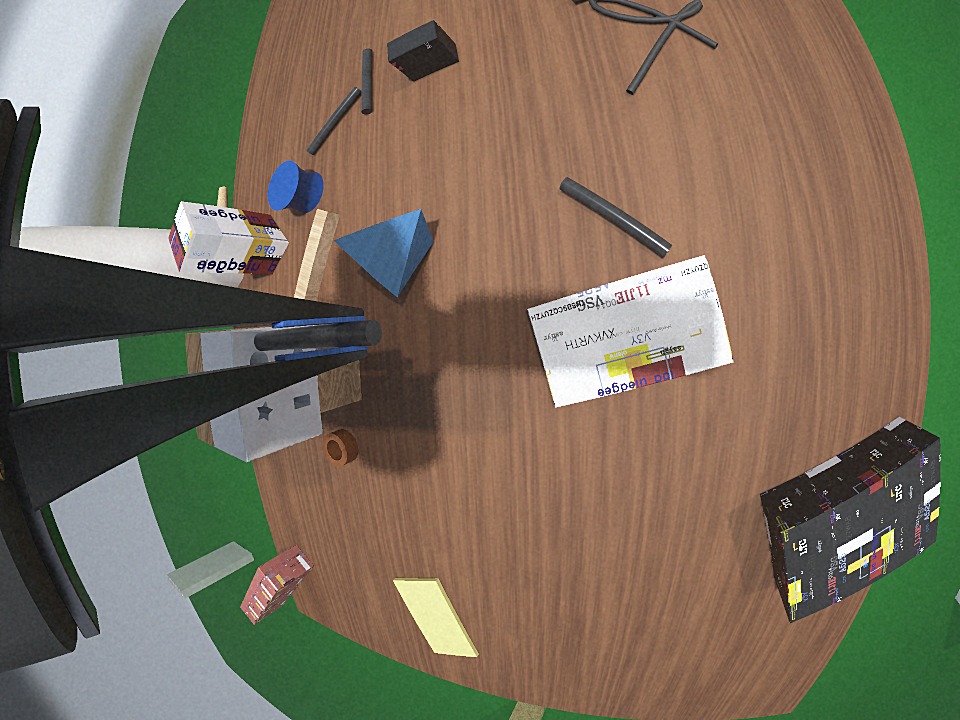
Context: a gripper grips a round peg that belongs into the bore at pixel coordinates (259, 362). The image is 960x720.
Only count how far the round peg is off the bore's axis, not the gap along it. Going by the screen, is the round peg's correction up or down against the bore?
The correction is down on the screen.

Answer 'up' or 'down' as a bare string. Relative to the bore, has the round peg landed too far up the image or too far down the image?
up

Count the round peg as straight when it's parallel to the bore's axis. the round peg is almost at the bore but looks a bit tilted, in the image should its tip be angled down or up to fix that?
its tip should be angled up.

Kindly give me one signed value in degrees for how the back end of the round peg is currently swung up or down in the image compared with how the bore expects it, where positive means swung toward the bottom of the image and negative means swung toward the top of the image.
-3°

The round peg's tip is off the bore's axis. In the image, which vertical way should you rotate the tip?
Up

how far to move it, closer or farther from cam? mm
farther, 2.0 mm

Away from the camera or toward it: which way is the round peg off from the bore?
toward

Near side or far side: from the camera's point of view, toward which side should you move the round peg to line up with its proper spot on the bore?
Far side
